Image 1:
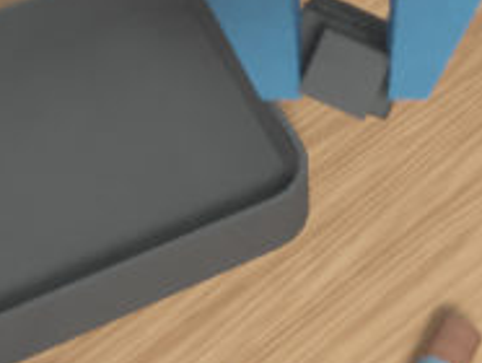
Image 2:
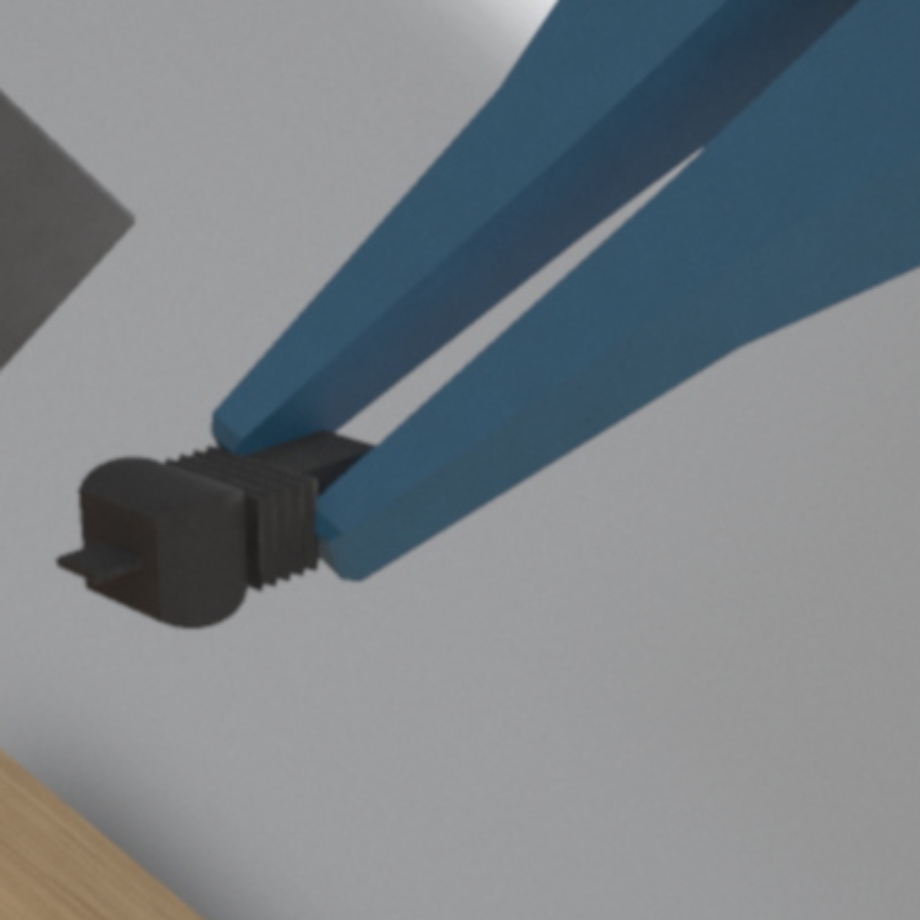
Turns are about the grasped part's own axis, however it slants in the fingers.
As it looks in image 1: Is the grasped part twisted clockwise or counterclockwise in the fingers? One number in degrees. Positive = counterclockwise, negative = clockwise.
-24
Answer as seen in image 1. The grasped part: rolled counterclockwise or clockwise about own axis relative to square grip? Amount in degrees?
clockwise, 24°
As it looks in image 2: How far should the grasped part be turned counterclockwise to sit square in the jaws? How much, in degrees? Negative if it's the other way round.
-24
